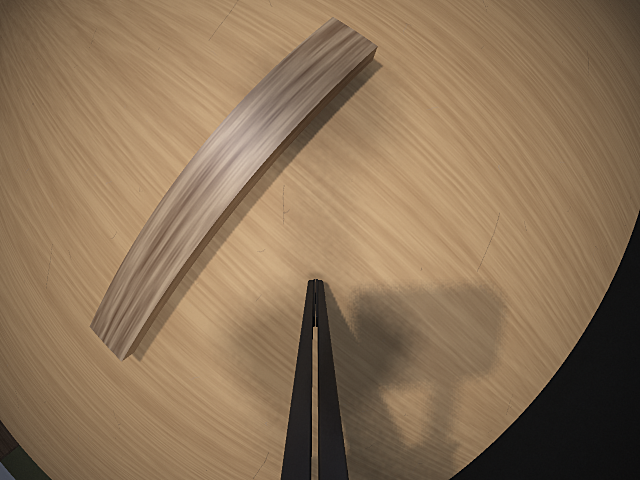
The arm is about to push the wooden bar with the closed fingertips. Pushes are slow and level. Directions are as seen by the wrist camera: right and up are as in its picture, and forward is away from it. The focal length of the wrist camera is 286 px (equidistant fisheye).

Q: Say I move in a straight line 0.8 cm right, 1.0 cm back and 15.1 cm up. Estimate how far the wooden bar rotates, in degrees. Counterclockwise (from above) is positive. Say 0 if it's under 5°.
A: 13
